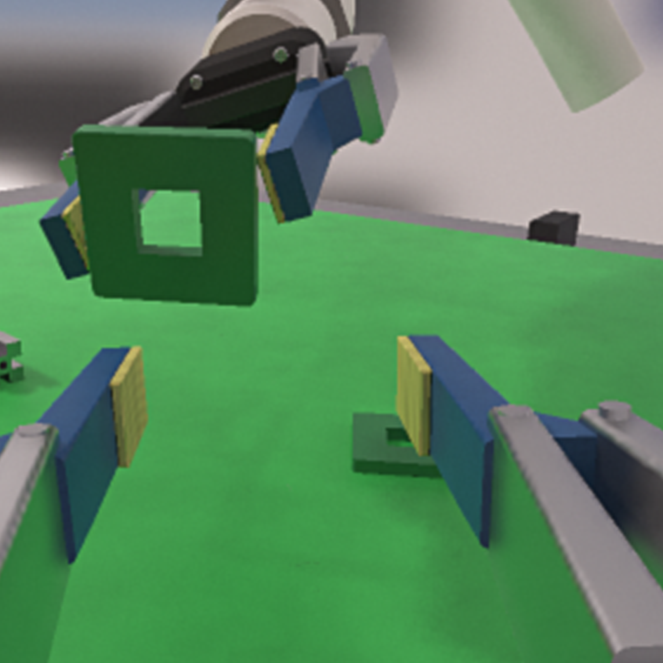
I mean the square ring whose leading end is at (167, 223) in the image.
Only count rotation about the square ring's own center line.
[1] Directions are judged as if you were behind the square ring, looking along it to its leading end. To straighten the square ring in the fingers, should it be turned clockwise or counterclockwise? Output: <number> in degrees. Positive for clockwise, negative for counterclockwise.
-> 18
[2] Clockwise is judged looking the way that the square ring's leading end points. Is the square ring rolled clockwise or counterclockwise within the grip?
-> counterclockwise
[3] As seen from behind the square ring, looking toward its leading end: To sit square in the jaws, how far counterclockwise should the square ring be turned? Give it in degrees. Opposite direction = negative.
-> -18
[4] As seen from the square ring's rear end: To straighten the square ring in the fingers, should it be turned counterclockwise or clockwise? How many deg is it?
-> clockwise, 18 deg
